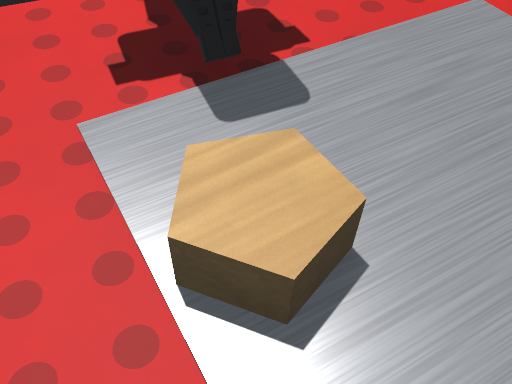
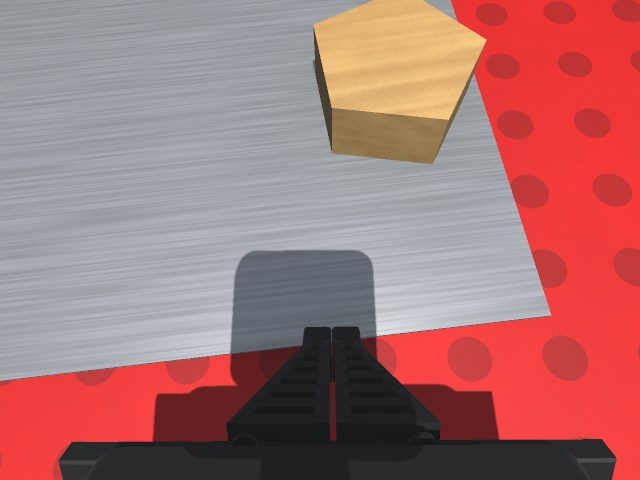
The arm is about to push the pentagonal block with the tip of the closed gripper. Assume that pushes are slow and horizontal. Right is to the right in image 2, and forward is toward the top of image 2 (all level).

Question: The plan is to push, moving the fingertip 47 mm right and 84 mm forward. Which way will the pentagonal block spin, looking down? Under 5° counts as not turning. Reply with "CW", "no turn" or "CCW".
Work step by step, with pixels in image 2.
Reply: The push goes from (331, 340) to (450, 125).
In image 2, it goes mostly up.
The center of mass is at (391, 80). Projected to the push's height, it's at (390, 86).
The push's line passes right of the center of mass.
Pushing up, right of the center of mass, turns it counterclockwise.
Answer: CCW
